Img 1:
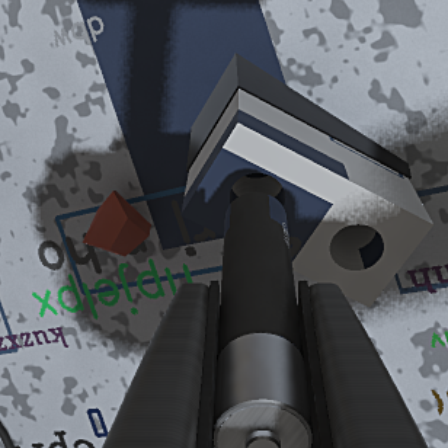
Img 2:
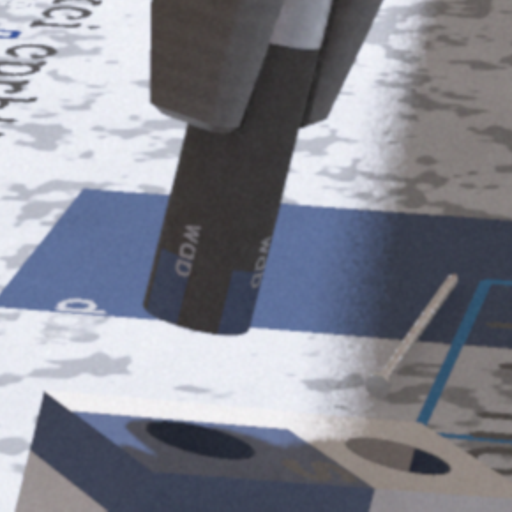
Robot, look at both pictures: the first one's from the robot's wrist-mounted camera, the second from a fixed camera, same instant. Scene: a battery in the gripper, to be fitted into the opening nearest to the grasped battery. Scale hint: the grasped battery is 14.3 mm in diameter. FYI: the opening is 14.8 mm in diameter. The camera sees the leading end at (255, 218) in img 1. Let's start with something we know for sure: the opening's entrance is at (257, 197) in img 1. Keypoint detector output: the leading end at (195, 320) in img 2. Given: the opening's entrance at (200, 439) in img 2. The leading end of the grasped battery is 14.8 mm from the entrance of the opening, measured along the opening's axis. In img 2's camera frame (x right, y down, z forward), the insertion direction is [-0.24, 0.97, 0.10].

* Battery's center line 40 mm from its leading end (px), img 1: (260, 375)
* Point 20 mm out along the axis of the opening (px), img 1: (259, 249)
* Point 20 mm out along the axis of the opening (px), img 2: (237, 292)
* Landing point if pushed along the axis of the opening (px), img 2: (168, 429)
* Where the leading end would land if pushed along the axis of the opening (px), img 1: (254, 182)

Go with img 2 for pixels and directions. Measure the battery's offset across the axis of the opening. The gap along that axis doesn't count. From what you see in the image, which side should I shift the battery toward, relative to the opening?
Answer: The right

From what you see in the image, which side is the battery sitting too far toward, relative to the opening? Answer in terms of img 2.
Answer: The left

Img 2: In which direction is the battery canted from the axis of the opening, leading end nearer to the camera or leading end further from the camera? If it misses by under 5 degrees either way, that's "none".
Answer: none

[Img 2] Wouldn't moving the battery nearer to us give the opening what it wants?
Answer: Yes

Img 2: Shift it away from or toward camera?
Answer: Toward
